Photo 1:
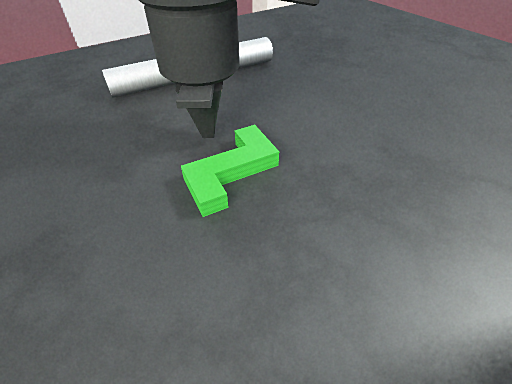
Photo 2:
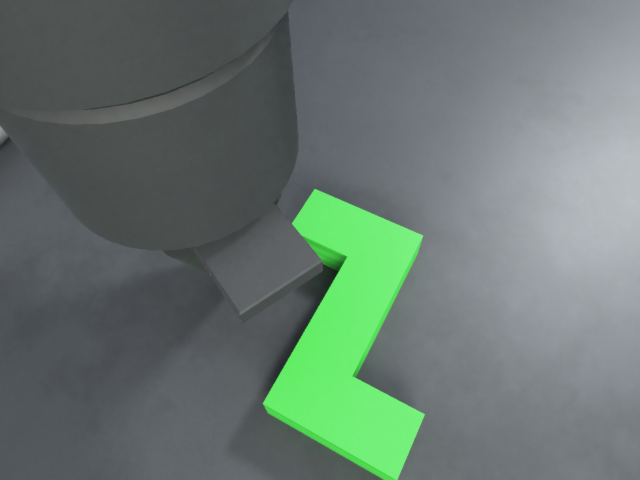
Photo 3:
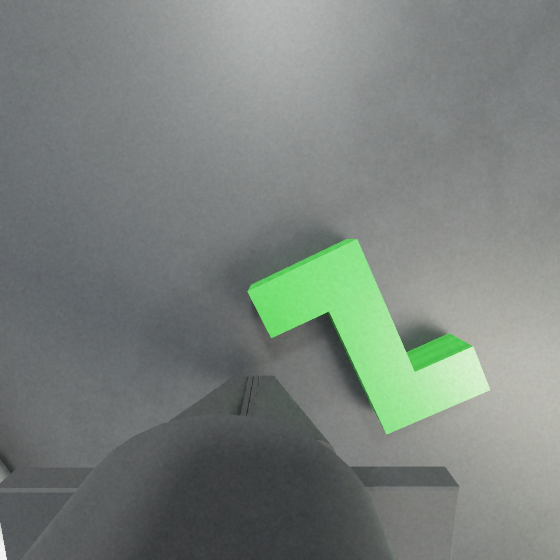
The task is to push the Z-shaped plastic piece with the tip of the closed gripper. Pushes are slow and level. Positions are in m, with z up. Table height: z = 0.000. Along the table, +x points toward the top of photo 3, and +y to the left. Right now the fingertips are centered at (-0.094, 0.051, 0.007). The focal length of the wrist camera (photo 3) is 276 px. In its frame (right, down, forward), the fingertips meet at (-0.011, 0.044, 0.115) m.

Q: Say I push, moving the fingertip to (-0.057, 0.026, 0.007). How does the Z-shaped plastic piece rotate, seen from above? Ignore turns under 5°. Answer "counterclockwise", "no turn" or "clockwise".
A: clockwise

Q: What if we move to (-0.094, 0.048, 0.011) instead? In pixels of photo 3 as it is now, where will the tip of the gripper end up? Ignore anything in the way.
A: (259, 391)

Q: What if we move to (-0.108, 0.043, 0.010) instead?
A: (271, 423)

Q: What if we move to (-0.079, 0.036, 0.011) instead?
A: (291, 357)
